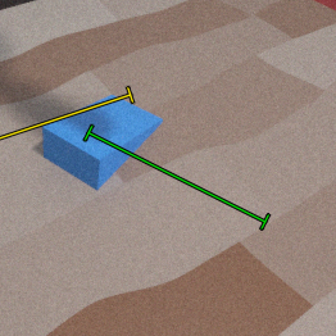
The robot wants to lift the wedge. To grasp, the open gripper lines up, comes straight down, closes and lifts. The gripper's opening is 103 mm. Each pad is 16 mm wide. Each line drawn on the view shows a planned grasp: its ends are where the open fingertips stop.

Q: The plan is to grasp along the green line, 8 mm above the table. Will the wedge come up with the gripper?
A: No.
